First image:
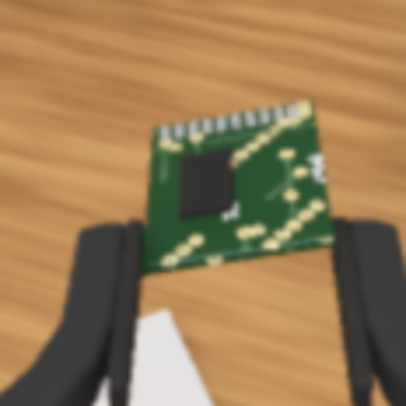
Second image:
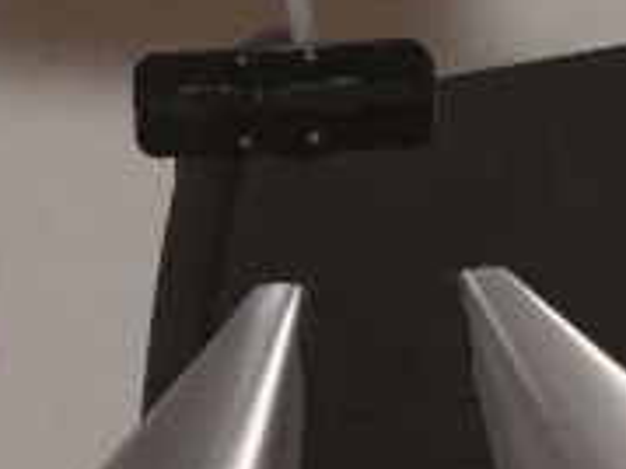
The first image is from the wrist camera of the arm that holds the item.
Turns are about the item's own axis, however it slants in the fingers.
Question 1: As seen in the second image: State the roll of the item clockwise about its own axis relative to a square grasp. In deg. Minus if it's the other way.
10
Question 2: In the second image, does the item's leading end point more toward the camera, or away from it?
Toward
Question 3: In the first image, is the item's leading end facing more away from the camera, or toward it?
Away
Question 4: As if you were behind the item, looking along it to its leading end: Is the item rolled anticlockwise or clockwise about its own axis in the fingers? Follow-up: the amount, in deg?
10 degrees anticlockwise
